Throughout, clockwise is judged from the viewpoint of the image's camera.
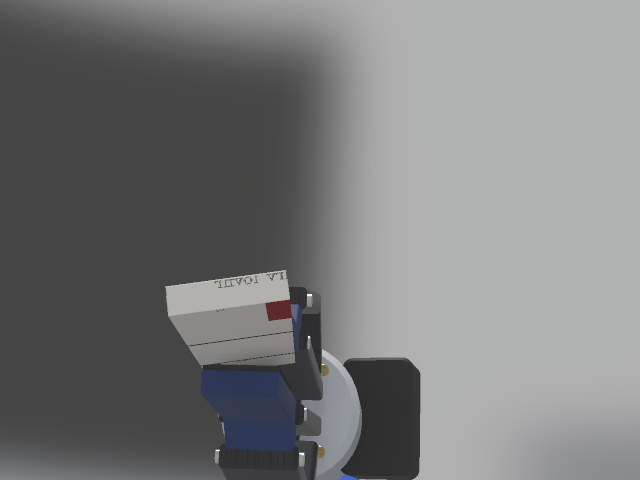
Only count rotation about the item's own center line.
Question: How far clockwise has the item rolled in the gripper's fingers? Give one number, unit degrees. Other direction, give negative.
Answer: -10.8

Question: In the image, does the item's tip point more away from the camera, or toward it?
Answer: Toward

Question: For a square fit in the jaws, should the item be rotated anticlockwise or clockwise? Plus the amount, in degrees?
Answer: Clockwise, 10.8°
